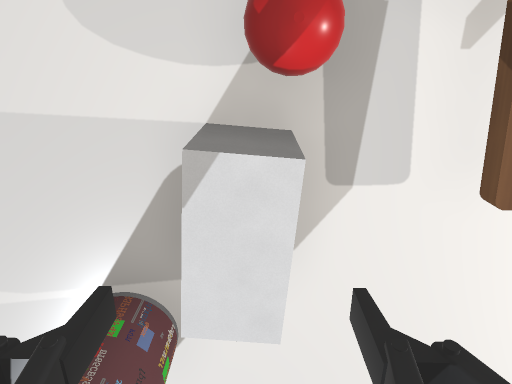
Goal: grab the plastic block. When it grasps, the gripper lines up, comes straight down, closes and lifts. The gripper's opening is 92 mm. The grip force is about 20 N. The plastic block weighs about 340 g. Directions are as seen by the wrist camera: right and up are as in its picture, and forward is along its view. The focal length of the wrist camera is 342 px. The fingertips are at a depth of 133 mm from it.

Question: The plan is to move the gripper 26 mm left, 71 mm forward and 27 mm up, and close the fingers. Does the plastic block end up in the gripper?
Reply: No.
